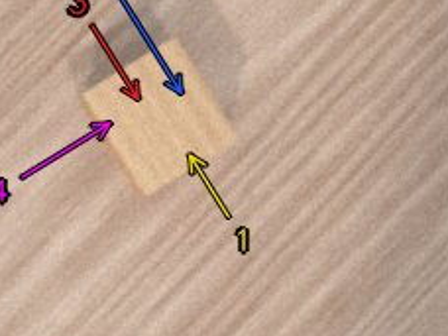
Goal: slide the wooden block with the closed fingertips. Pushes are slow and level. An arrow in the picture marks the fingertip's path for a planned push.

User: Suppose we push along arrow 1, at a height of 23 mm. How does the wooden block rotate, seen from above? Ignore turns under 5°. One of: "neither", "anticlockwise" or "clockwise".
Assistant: neither
